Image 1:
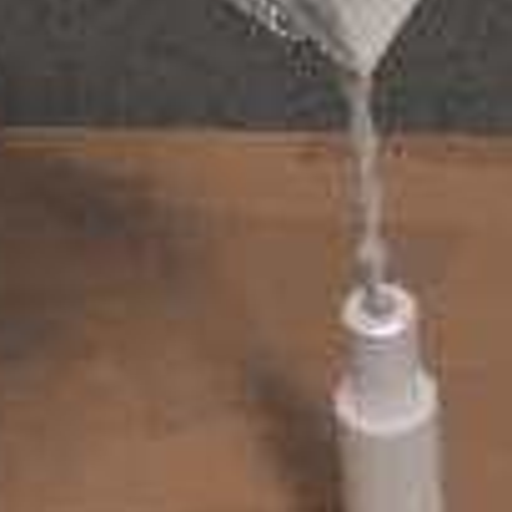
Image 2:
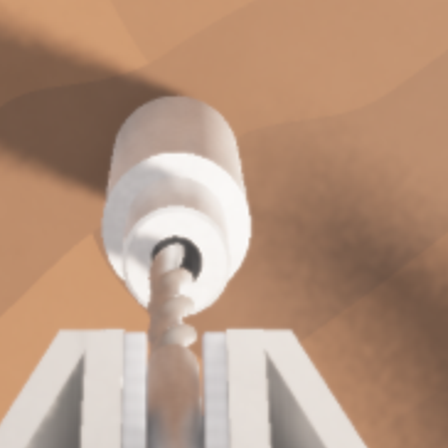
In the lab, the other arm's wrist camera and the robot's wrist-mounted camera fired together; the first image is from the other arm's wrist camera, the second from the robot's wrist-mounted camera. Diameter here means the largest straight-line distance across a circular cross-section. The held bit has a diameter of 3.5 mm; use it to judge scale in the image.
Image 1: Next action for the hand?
It's lined up and straight, so push it straight in.
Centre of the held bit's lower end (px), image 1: (375, 303)
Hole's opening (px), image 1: (378, 306)
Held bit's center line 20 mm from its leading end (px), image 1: (363, 177)
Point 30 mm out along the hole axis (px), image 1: (363, 106)
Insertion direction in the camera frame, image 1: [0.02, 0.76, 0.65]
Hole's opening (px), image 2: (176, 262)
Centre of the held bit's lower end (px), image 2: (170, 263)
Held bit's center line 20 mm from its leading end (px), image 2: (171, 324)
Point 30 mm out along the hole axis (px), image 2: (176, 348)
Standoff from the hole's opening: 0 mm
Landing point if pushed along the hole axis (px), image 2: (170, 262)
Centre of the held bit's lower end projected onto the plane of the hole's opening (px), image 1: (375, 304)
